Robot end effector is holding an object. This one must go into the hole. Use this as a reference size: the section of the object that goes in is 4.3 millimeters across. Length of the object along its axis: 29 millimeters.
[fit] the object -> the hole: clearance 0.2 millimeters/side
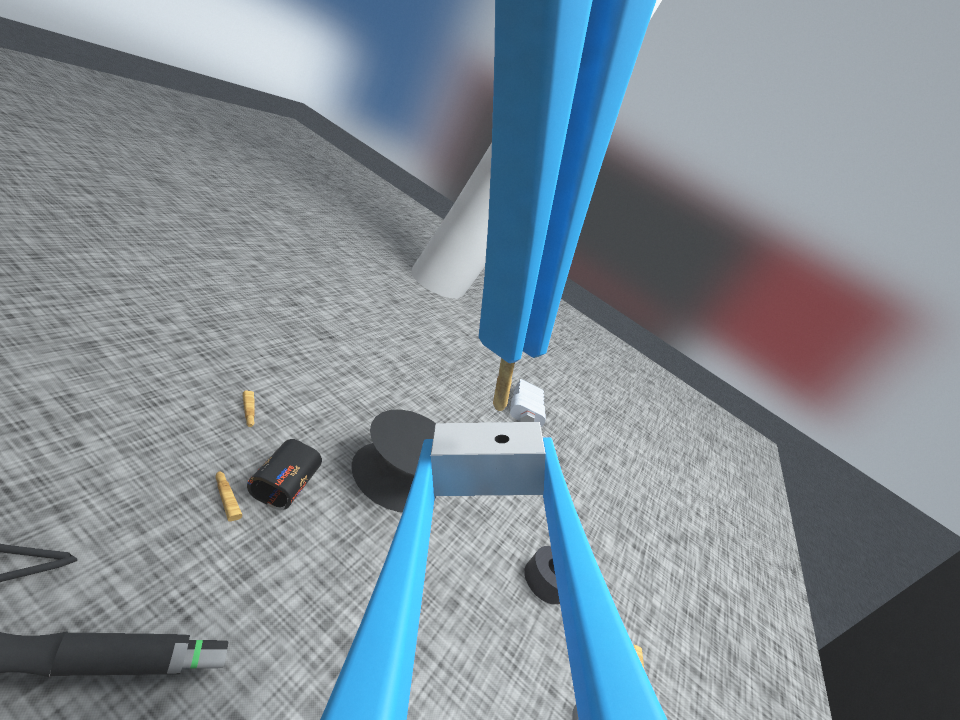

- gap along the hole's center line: 11.5 mm
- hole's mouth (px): [501, 439]
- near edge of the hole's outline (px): [502, 443]
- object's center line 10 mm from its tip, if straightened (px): [498, 379]
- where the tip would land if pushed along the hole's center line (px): [499, 440]
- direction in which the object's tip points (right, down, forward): [-0.14, 0.88, 0.45]
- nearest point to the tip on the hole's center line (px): [501, 407]
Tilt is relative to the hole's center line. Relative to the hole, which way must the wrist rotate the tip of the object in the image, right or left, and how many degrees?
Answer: Right, 9 degrees
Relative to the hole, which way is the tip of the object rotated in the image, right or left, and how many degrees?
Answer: Left, 9 degrees
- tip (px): [499, 408]
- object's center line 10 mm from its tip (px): [504, 379]
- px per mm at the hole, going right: 3.2
